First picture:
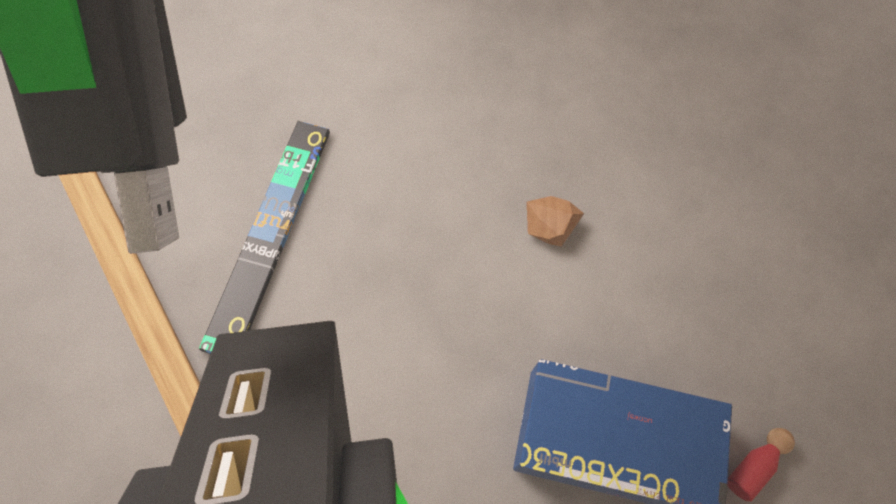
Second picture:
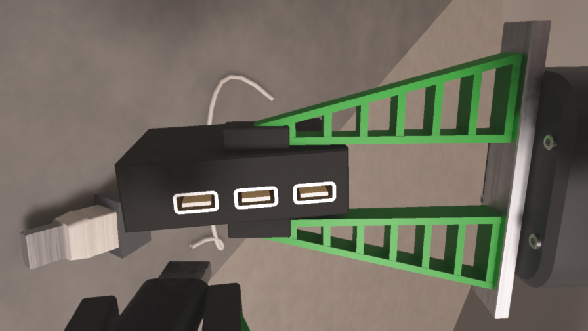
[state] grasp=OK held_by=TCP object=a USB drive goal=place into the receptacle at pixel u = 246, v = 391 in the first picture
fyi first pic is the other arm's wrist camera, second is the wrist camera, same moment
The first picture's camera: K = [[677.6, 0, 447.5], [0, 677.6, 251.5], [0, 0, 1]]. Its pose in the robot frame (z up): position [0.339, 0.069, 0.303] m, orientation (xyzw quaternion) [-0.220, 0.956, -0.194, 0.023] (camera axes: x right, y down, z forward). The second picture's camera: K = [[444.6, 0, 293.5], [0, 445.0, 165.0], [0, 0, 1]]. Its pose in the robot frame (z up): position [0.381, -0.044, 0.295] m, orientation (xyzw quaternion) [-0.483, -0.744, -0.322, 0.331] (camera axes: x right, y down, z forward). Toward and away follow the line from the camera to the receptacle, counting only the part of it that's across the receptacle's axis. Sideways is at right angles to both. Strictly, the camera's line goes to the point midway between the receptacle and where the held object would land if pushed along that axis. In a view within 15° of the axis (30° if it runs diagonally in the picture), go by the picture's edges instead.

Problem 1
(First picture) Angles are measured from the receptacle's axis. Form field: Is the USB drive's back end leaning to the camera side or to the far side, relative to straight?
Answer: The back end leans 10° to the far side.
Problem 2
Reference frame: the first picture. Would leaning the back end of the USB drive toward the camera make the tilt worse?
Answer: No
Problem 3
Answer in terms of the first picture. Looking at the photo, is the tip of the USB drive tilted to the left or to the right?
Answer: To the left.
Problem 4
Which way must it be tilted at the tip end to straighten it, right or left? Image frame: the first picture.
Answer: right
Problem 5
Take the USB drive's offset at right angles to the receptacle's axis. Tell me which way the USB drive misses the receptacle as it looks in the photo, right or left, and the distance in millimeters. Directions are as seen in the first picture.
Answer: Left, 8.8 millimeters
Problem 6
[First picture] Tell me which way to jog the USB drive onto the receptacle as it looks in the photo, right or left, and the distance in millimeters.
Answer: Right, 8.8 millimeters
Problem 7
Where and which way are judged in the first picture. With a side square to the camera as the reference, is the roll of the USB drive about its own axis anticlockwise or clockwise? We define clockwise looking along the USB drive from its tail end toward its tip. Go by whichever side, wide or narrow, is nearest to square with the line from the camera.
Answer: clockwise
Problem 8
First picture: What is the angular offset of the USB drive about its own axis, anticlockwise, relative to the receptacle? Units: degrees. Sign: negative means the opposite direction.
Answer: 0
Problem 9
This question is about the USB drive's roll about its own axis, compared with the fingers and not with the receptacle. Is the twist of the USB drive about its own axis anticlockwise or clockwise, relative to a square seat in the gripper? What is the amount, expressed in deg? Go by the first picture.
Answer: 0 degrees
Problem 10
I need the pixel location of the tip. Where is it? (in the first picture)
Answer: (155, 246)
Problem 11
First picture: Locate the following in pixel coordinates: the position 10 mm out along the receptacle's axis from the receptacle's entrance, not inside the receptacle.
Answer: (236, 340)
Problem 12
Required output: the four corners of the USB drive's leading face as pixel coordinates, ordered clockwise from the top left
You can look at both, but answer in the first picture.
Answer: (127, 254), (151, 241), (180, 238), (159, 250)
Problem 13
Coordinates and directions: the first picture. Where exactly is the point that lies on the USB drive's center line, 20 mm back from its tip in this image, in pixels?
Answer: (132, 114)
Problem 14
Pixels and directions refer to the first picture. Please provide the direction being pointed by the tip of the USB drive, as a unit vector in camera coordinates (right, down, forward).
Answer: [0.09, 0.98, 0.18]
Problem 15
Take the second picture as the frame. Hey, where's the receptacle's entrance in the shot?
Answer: (196, 202)
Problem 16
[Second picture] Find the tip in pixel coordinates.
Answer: (190, 268)
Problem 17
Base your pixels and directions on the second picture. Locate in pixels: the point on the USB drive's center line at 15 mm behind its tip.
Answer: (173, 298)
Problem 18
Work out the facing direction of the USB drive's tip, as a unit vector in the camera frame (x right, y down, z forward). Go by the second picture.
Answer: [0.07, -0.29, 0.96]
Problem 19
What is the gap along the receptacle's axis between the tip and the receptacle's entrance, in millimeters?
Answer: 27.9 mm
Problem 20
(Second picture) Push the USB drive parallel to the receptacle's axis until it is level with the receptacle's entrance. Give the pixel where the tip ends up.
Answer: (198, 227)
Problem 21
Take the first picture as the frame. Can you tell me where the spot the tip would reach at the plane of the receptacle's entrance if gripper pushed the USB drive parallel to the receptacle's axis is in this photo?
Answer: (191, 399)
